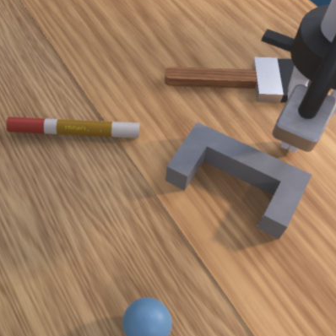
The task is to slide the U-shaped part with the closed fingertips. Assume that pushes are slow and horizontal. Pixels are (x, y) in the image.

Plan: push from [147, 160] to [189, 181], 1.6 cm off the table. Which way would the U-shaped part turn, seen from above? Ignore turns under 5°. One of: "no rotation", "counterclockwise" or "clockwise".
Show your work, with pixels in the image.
In the image, it goes mostly right.
The center of mass is at [239, 172].
The push's line passes below the center of mass.
Pushing right, below the center of mass, turns it counterclockwise.
Answer: counterclockwise
